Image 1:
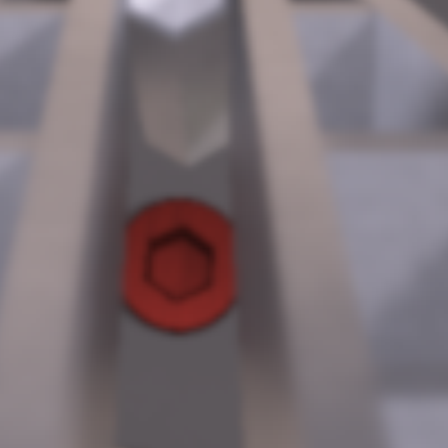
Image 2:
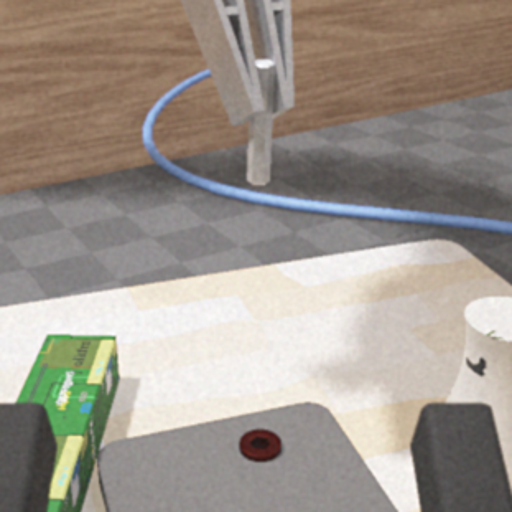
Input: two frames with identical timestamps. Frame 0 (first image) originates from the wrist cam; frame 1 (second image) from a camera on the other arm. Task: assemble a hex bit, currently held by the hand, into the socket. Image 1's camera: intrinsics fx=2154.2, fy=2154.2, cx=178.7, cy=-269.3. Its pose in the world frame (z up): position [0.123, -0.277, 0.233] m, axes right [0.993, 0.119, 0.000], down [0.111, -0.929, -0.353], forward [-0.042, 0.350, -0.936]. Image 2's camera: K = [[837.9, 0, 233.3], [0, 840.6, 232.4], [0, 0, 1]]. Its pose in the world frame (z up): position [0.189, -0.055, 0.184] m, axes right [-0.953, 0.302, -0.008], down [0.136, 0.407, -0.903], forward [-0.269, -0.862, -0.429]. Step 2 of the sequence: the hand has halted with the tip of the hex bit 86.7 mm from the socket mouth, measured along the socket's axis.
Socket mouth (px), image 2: [260, 441]
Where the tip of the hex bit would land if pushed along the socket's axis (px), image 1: [184, 278]

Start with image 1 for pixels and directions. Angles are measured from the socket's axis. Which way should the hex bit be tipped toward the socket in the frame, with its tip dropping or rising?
rising
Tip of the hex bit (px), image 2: [258, 181]
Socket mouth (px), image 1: [179, 263]
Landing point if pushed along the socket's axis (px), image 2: [256, 439]

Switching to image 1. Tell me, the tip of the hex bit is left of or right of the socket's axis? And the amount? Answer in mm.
0.5 mm right

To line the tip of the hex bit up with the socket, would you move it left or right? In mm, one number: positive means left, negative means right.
0.5

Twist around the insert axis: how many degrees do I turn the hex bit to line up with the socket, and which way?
7°, clockwise
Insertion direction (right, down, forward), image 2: [0.01, 0.90, 0.43]
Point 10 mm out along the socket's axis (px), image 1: [179, 250]
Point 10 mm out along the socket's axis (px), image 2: [260, 415]
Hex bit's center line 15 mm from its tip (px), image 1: [183, 62]
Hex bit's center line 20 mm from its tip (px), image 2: [261, 110]

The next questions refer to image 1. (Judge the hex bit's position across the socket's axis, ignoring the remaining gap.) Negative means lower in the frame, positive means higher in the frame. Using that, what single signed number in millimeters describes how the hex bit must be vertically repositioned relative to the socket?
+1.4 mm

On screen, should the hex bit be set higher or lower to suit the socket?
higher
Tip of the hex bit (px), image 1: [188, 118]

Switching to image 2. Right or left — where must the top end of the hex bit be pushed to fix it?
It must be pushed to the left.
